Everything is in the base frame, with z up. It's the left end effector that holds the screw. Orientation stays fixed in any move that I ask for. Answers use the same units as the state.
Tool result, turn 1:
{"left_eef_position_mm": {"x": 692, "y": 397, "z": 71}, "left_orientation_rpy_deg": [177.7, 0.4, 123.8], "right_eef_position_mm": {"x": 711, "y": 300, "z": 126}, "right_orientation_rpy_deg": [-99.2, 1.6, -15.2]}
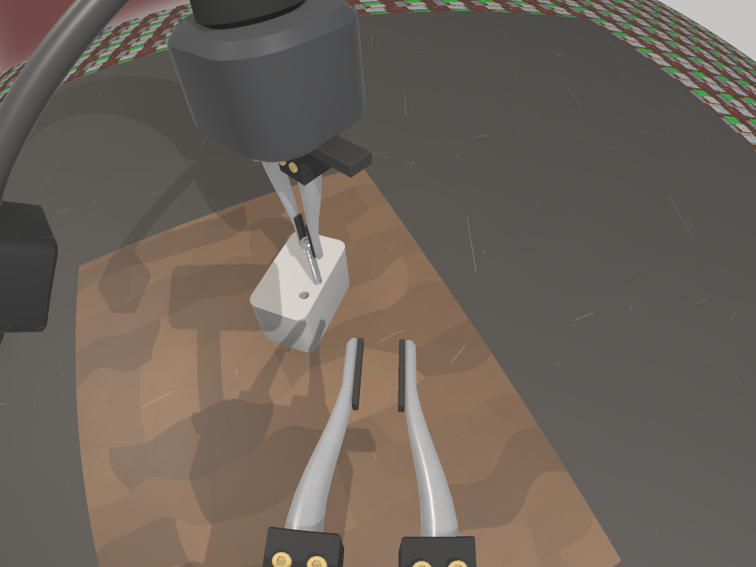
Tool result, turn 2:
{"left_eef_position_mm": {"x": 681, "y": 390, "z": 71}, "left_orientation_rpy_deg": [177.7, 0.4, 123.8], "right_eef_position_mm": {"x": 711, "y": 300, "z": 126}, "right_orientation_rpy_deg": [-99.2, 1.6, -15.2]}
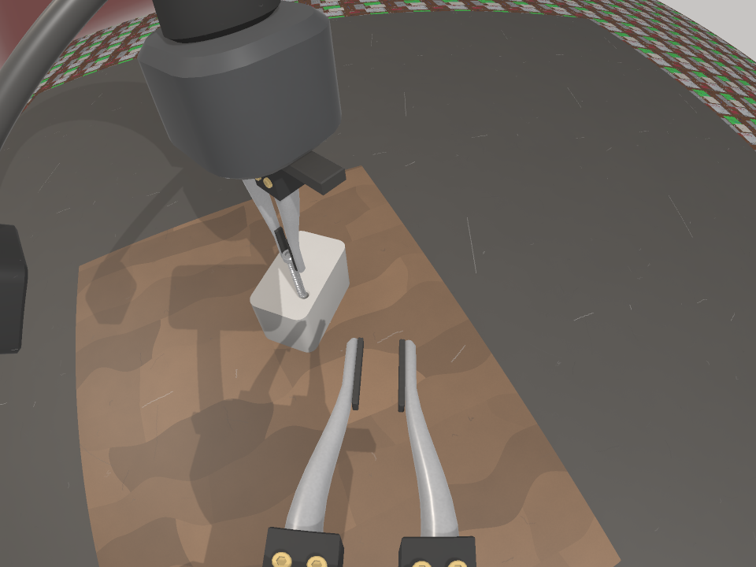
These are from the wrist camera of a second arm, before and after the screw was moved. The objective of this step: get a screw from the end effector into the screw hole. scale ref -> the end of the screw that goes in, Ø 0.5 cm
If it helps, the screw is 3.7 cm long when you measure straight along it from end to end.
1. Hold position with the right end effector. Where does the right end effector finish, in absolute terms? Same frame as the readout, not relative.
{"x": 711, "y": 300, "z": 126}
